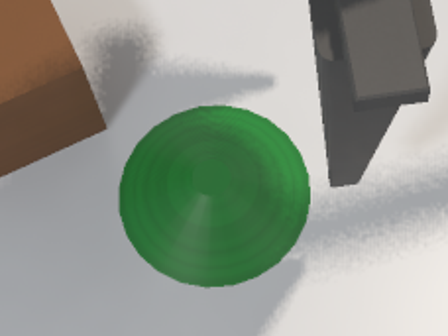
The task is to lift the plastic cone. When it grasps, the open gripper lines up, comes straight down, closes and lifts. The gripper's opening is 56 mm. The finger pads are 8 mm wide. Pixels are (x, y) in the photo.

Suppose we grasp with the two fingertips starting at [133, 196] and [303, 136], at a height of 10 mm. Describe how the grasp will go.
It slips out of the fingers as they lift.
